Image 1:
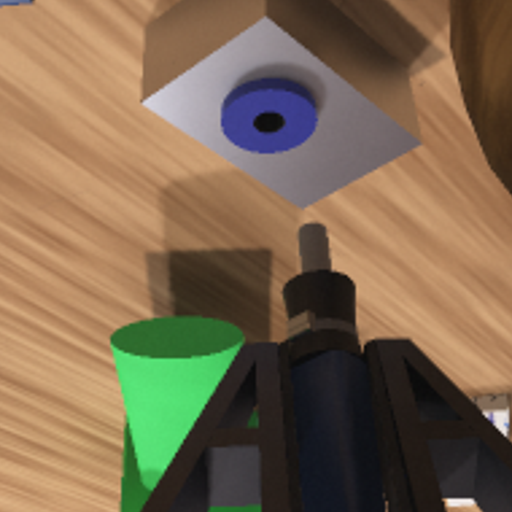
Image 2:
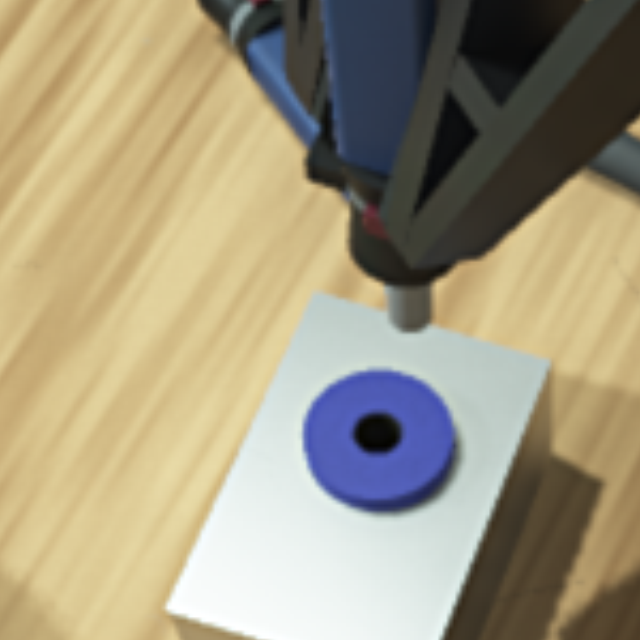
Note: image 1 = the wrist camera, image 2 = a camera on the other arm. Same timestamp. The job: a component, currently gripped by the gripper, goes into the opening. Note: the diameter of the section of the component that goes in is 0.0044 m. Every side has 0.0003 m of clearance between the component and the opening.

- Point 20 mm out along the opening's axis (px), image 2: (358, 319)
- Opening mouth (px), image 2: (377, 433)
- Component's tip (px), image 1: (312, 230)
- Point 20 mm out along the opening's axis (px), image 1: (275, 219)
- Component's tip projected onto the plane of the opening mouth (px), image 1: (301, 108)
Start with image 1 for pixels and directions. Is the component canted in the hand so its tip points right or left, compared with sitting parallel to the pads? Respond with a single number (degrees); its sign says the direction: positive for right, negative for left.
-1
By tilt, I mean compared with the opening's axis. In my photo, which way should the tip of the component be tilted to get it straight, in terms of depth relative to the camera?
Toward the camera
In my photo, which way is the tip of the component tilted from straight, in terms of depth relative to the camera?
Away from the camera
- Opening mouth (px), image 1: (269, 122)
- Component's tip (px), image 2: (410, 314)
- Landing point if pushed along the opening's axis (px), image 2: (429, 457)
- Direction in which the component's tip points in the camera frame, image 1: [-0.04, -0.73, 0.68]
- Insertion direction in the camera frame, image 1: [-0.03, -0.76, 0.65]
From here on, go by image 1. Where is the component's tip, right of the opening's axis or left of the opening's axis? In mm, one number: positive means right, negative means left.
+5
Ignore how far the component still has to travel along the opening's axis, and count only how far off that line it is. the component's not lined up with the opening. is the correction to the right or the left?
to the left
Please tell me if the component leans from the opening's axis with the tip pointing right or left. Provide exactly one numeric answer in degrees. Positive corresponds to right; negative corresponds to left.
-1
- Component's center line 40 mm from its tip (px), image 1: (340, 495)
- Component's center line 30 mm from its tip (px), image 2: (395, 79)
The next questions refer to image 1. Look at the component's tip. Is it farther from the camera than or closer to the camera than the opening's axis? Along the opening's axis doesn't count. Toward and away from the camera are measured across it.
Closer
